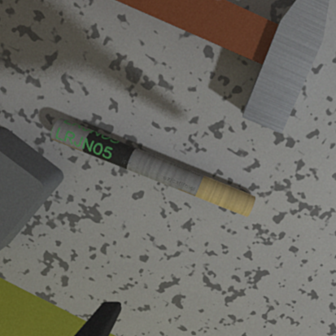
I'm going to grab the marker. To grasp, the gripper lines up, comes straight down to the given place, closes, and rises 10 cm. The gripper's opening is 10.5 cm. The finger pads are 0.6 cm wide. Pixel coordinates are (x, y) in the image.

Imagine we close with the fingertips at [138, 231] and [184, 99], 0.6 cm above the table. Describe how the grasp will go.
It's held firmly, and lifts cleanly.
